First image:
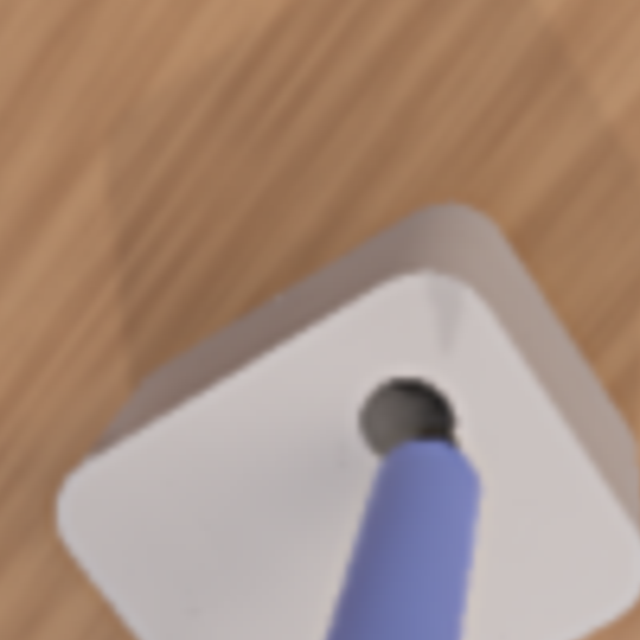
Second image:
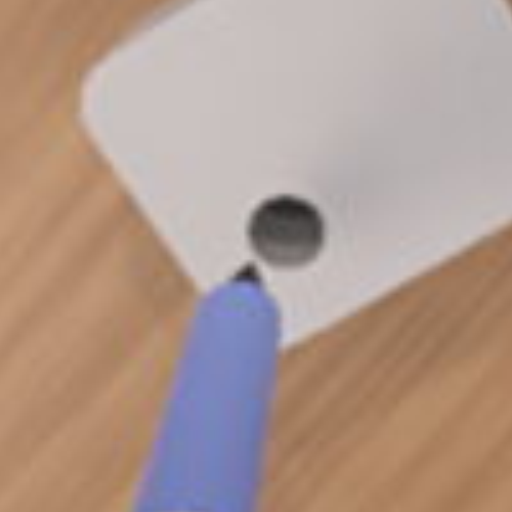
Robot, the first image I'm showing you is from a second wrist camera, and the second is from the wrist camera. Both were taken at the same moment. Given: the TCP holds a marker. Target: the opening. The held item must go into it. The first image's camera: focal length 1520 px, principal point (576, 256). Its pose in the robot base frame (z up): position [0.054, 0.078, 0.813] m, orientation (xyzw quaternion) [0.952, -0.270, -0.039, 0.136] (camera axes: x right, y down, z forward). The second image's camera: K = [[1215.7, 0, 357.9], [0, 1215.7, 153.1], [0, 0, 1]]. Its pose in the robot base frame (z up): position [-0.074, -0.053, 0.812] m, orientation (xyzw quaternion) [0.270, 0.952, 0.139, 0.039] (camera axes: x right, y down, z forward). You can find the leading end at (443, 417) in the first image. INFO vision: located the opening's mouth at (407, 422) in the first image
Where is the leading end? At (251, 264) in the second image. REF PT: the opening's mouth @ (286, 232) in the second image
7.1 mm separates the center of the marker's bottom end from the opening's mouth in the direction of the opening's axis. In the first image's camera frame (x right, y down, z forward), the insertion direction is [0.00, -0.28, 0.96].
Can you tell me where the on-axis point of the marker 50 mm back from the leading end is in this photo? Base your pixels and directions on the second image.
(224, 385)

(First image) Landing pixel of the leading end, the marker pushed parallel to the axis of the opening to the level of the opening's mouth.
(447, 400)

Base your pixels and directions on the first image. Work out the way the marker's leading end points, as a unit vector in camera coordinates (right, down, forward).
[0.00, -0.28, 0.96]

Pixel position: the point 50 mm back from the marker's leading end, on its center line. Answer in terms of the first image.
(409, 571)

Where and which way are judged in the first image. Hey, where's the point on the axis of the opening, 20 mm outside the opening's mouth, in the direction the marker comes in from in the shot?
(393, 474)

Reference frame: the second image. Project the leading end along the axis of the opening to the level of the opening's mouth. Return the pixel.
(254, 250)

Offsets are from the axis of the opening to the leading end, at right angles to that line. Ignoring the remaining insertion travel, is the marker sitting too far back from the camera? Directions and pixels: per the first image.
No.

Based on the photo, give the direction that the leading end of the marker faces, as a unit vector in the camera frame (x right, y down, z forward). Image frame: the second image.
[0.00, -0.29, 0.96]

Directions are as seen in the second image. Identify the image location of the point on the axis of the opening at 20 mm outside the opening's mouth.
(280, 271)
